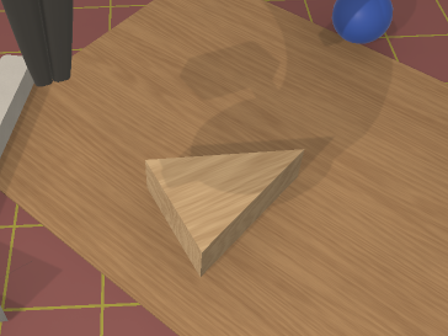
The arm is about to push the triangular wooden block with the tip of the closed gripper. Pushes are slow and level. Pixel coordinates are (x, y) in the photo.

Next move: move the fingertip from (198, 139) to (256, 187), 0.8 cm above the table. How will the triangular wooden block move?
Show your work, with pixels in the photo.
In the photo, it goes mostly right.
The center of mass is at (216, 198). Projected to the push's height, it's at (216, 203).
The push's line passes above the center of mass.
Pushing right, above the center of mass, turns it clockwise.
Answer: It slides, and turns clockwise by about 30° (seen from above).
